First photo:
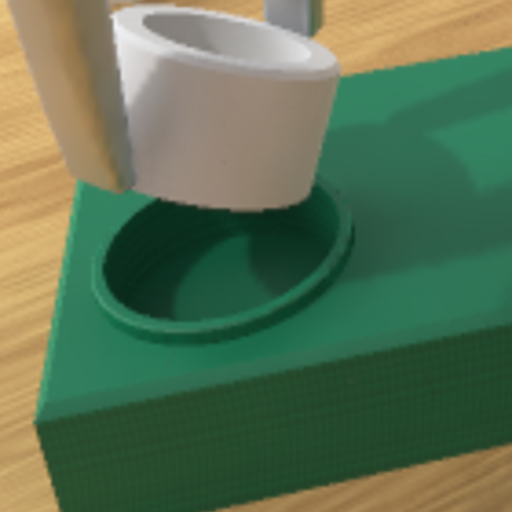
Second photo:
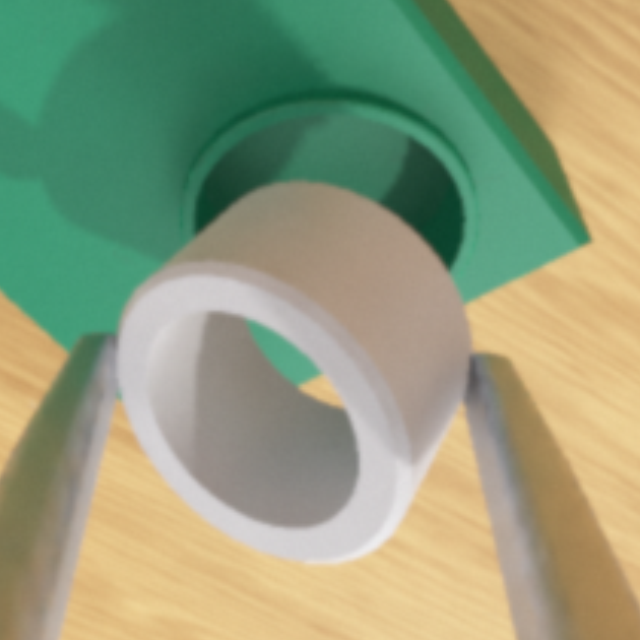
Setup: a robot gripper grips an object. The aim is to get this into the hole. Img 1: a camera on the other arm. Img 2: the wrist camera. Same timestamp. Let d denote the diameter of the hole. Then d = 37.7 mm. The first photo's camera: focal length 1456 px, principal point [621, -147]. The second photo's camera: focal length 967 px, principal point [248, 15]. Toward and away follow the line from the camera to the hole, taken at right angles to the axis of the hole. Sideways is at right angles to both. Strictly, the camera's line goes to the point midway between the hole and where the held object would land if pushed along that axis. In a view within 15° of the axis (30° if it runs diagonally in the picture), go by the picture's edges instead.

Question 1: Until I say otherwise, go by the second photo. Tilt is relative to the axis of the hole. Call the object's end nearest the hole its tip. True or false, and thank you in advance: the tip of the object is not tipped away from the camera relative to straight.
False
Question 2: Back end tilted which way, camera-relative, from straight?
Toward the camera.
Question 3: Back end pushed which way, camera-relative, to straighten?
Away from the camera.
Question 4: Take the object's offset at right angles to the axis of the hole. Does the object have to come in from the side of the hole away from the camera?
Yes
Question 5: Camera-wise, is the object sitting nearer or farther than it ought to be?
farther
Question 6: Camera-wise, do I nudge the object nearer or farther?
nearer
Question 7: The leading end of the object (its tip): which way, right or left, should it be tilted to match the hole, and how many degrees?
Left, 26°
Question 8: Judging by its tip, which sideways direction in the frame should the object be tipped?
Left
